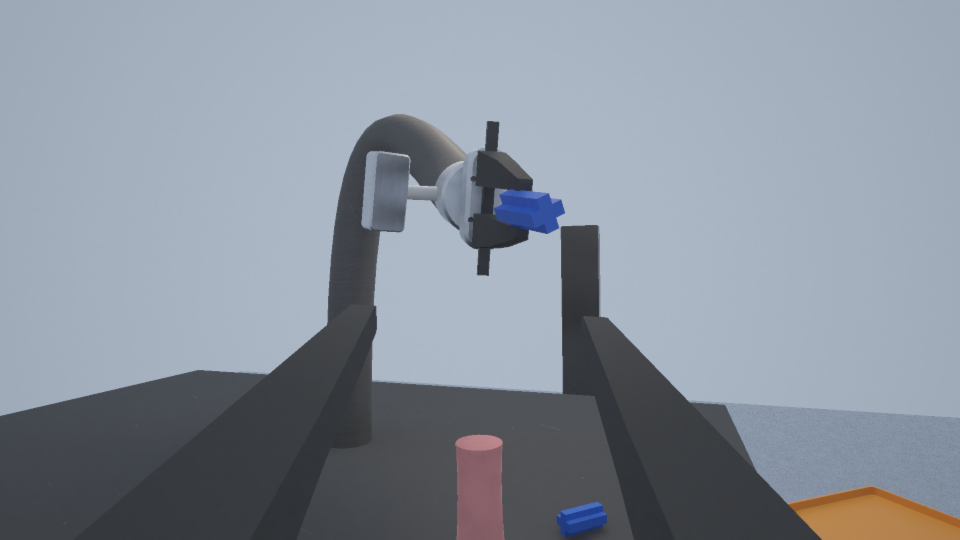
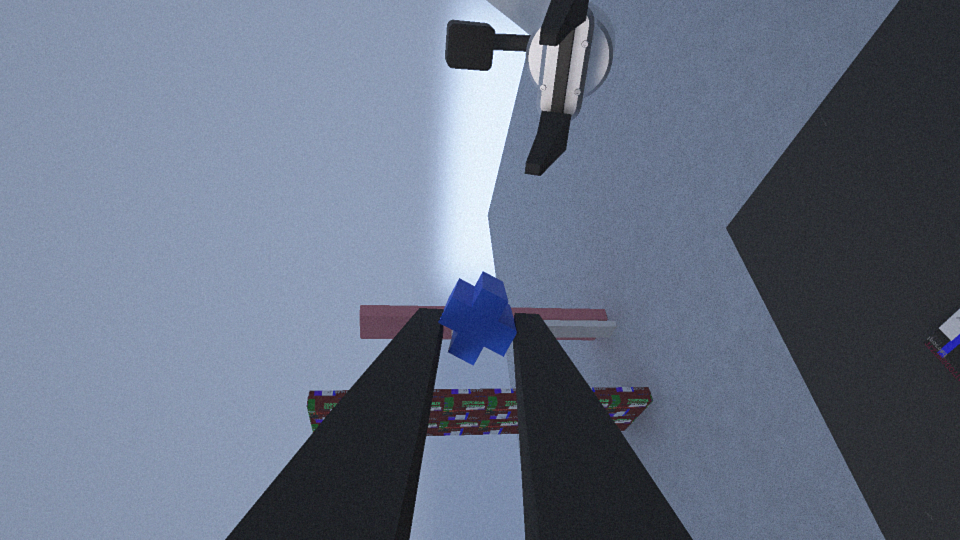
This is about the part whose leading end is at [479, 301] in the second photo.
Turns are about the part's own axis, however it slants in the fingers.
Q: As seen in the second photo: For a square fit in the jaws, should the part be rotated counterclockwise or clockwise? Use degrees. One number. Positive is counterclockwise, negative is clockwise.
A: +25
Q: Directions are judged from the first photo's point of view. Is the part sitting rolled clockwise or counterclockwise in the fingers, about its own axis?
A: Counterclockwise
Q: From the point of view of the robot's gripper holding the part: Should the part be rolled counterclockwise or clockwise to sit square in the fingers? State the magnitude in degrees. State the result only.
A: 25 deg counterclockwise
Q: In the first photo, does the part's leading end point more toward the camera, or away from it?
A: Toward
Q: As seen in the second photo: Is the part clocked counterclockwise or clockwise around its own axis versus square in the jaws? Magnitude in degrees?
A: 25 deg clockwise
